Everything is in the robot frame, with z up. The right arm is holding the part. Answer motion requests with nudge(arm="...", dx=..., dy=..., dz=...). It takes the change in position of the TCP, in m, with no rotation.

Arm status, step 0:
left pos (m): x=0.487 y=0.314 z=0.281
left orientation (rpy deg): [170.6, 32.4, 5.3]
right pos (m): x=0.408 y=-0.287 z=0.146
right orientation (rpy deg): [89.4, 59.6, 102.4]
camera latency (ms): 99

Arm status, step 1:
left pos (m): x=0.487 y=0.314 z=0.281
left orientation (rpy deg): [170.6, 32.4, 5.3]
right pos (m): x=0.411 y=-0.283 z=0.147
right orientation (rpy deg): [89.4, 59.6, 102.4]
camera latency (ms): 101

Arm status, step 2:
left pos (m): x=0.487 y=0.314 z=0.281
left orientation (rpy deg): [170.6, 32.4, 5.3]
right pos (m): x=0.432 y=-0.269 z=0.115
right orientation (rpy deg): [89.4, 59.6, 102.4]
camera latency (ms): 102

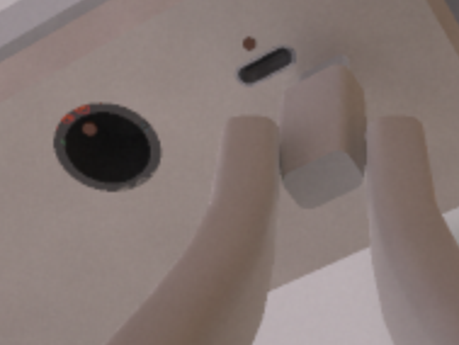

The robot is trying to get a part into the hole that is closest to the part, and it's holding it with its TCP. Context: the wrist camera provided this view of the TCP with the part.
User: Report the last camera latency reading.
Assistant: 102 ms
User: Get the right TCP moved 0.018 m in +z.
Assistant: nudge(arm="right", dx=0.000, dy=0.000, dz=0.018)
